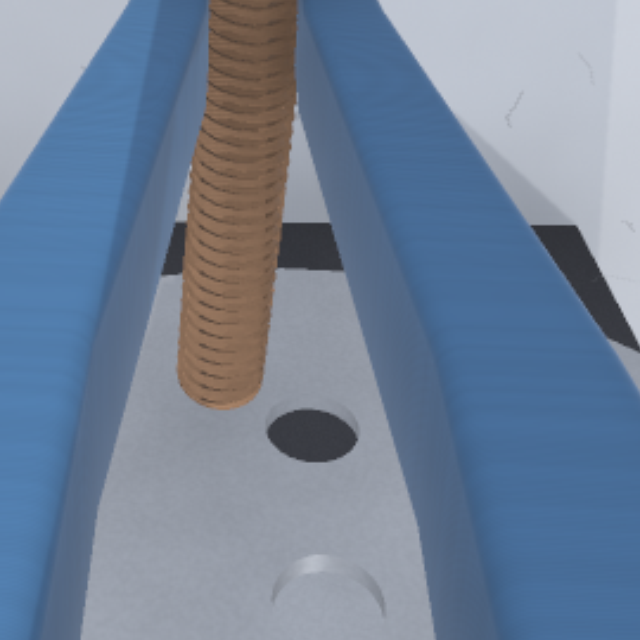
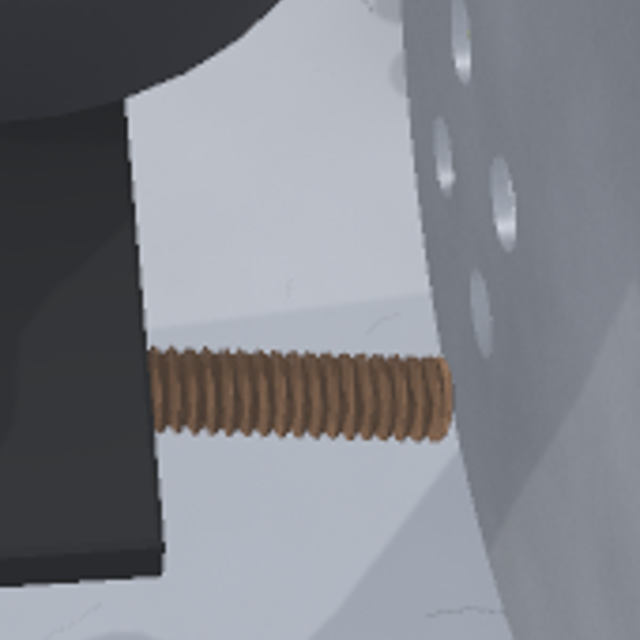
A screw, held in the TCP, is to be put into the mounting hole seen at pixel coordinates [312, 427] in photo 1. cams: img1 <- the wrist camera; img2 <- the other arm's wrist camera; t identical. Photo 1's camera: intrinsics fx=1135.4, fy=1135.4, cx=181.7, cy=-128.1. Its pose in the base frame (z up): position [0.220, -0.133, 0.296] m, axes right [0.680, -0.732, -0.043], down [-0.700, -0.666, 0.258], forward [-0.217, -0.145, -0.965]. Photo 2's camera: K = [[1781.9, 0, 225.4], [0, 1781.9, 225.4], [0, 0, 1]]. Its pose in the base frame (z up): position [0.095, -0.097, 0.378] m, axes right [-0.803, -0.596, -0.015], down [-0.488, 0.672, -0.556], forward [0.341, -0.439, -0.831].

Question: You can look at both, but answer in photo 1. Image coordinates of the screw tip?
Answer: [219, 375]
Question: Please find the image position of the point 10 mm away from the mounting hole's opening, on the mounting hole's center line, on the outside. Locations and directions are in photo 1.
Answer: [313, 364]
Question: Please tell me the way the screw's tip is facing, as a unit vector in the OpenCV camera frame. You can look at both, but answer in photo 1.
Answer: [-0.05, 0.90, 0.42]
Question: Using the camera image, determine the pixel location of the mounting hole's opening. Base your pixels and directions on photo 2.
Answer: [480, 313]
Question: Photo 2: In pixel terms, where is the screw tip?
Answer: [441, 399]
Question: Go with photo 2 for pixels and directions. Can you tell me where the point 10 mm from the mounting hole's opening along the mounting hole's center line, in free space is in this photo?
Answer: [409, 321]
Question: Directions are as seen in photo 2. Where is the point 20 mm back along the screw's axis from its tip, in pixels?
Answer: [295, 394]
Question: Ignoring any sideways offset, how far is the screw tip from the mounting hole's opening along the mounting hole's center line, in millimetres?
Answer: 7.9 mm
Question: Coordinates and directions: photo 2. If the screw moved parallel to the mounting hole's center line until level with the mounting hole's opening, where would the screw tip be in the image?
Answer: [499, 392]
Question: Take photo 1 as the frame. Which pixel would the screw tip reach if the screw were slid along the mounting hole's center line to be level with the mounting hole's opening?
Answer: [220, 424]
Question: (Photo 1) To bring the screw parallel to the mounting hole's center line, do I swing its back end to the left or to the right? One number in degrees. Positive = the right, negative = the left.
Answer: -5
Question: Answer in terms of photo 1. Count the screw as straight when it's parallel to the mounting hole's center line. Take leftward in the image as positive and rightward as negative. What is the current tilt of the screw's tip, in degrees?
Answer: 5°
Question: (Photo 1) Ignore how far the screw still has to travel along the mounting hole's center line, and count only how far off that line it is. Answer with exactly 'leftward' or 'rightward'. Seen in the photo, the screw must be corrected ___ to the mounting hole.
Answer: rightward
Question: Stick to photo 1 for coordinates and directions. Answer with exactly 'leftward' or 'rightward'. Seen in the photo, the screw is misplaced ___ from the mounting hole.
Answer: leftward
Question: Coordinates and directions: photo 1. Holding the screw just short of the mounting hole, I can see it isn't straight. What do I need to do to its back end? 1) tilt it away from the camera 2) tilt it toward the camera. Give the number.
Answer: 1
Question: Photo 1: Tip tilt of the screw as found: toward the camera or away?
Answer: As found, the tip is tilted 10° away from the camera.
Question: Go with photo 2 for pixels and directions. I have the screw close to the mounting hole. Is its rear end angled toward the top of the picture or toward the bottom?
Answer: Top
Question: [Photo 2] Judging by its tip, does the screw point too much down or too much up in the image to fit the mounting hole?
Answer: down
